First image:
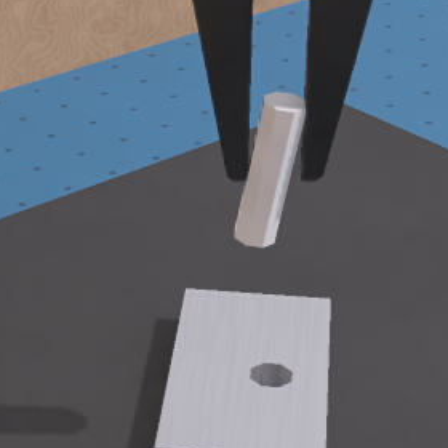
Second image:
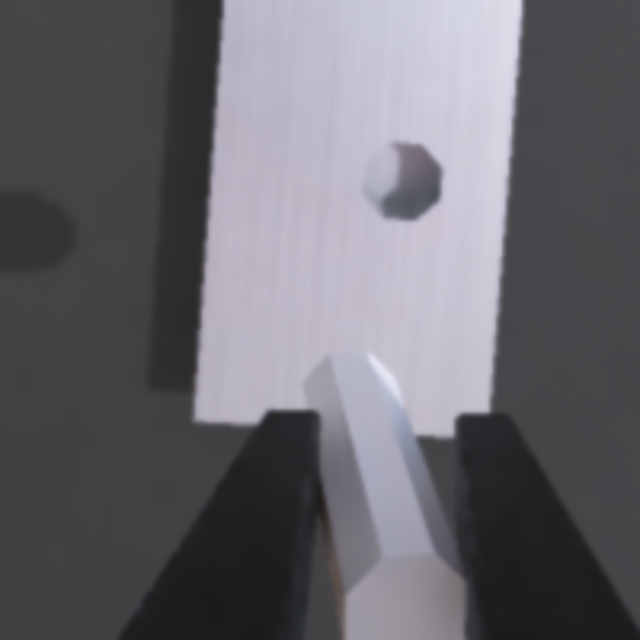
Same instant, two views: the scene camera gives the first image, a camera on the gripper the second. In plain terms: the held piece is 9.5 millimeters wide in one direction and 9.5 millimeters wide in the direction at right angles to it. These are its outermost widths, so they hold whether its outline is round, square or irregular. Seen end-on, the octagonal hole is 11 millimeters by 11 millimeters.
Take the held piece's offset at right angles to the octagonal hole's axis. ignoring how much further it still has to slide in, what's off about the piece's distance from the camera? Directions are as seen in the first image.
it's too close

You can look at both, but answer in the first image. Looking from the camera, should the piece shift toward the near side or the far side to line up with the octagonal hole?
Far side

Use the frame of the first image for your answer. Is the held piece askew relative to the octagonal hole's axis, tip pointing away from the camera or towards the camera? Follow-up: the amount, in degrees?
0°

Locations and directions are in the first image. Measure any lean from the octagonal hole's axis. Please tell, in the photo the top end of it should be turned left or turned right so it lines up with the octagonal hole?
left

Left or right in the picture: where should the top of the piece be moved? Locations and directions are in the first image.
Left
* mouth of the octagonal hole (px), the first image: (271, 374)
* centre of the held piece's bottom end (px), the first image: (254, 236)
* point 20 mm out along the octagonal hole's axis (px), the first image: (276, 311)
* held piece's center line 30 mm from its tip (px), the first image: (280, 124)
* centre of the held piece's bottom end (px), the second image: (347, 397)
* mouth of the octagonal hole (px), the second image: (402, 181)
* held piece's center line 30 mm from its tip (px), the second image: (395, 572)
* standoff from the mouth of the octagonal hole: 47 mm
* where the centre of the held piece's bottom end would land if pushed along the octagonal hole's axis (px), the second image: (348, 245)
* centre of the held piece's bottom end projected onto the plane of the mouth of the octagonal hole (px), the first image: (242, 393)

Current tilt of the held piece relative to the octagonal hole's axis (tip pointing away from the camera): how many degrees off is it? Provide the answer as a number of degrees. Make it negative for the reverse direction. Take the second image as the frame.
-1

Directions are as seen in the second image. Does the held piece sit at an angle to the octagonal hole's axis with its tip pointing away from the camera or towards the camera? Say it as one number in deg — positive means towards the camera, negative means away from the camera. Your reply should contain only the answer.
1
